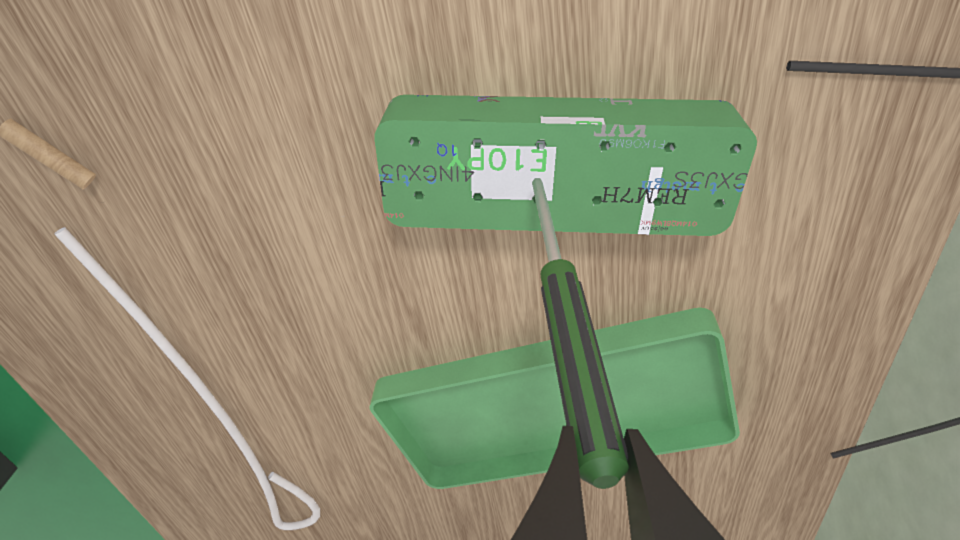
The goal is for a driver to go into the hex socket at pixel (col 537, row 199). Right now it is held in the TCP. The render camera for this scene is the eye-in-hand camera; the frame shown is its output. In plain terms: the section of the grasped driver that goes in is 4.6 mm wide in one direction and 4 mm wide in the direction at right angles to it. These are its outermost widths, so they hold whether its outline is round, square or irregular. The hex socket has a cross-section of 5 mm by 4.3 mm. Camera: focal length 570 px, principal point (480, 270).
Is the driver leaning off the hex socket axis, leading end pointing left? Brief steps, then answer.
Leading end at (537, 181)
50 mm back along its center line: (554, 255)
If it were straight, that would be at (539, 252)
The difference has a component of 14.2 px right
At about 2.86 px/mm, that's 14.2 / 2.86 = 5.0 mm
Its tail end leans asin(5.0 / 50) = 6° that way, so its leading end points left
Answer: yes
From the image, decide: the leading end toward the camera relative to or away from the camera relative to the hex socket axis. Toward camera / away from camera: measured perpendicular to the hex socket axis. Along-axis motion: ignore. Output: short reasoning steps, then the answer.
Leading end at (537, 181), hex socket at (537, 199)
Gap along the axis ≈ 11.4 mm
Pushed straight in, it lands at (536, 168)
Its miss has a component of 30.1 px toward the camera
Scale that way ≈ 1.98 px/mm
Offset = 30.1 / 1.98 = 15.2 mm
Answer: toward
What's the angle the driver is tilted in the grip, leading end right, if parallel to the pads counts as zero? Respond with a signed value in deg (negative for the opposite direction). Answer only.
-6
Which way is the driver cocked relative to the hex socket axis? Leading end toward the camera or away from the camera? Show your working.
If it were straight, the driver would be seen about 29° from end-on
It's seen about 32° from end-on
Its tail end leans 32 - 29 = 3° away from the camera, so its leading end points toward the camera
Answer: toward
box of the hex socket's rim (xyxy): [532, 194, 542, 203]
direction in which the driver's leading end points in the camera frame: [-0.04, -0.64, 0.77]
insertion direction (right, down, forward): [0.06, -0.62, 0.79]
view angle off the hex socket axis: 31°
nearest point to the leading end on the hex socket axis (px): (537, 212)
